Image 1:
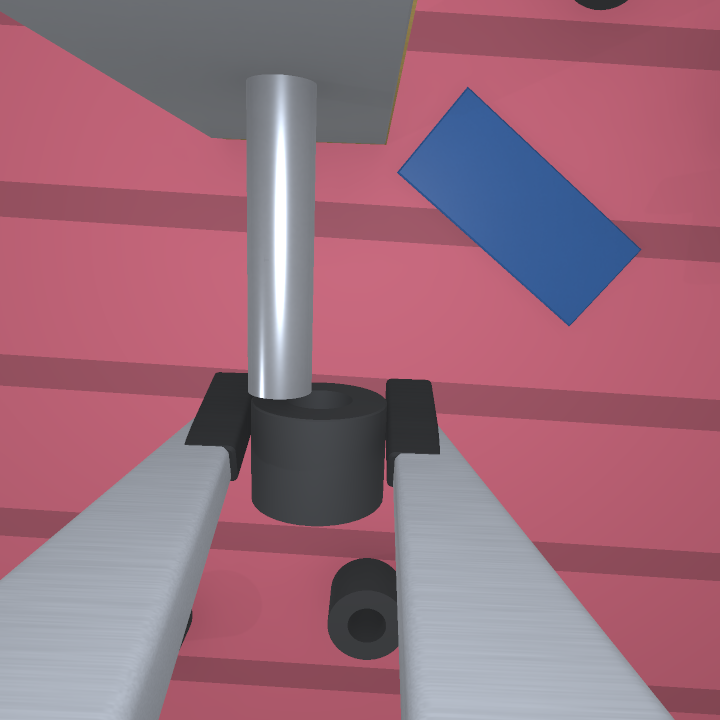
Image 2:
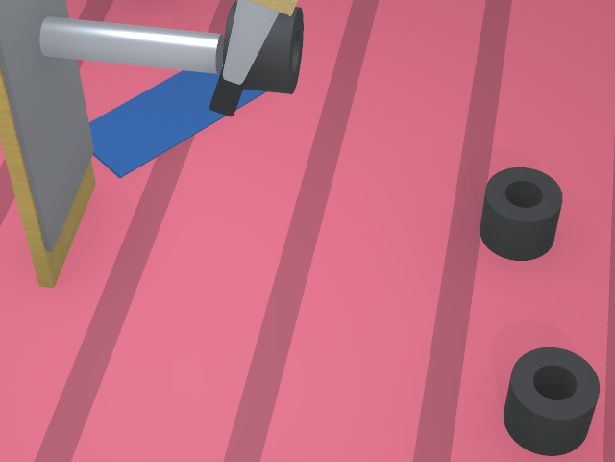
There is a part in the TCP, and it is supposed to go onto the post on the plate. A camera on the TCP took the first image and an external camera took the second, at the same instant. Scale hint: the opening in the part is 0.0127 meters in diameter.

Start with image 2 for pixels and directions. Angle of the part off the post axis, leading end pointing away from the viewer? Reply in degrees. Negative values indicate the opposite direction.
0
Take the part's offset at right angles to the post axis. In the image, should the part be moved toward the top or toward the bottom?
Bottom
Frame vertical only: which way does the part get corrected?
Toward the bottom
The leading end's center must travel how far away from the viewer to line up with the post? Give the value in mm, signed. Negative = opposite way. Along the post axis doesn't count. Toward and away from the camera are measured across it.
-6.9
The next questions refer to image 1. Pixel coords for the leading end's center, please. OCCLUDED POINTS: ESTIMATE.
(319, 399)
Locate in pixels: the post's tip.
(280, 390)
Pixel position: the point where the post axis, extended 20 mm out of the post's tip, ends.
(279, 489)
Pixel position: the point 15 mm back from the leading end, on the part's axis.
(318, 472)
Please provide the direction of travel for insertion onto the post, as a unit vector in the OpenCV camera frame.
[0.03, -0.98, -0.21]
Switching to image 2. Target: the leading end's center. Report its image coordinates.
(232, 44)
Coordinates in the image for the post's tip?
(220, 54)
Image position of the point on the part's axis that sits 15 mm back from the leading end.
(281, 49)
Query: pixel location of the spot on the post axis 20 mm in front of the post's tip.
(286, 60)
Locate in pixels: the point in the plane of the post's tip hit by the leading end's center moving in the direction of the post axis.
(225, 43)
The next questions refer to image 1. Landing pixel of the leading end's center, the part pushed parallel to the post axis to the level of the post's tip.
(319, 389)
